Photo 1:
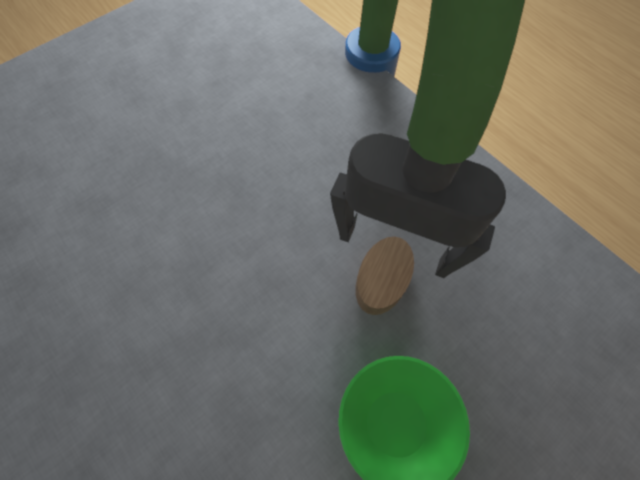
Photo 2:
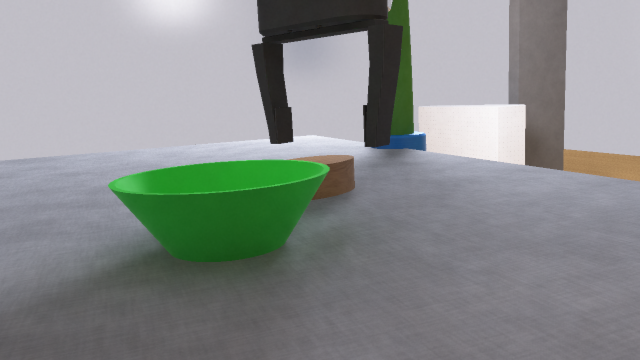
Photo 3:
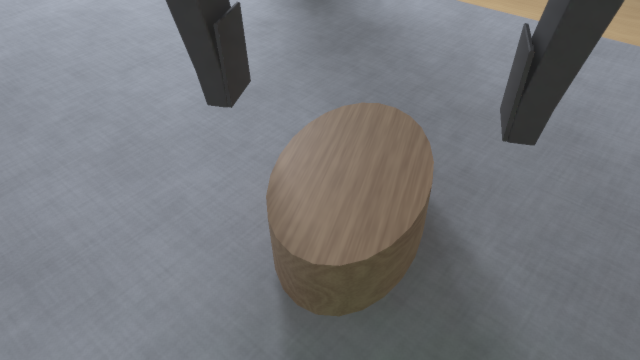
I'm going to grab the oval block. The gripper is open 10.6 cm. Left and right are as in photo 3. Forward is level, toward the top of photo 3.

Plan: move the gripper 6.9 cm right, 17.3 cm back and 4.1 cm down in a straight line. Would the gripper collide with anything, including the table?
Yes
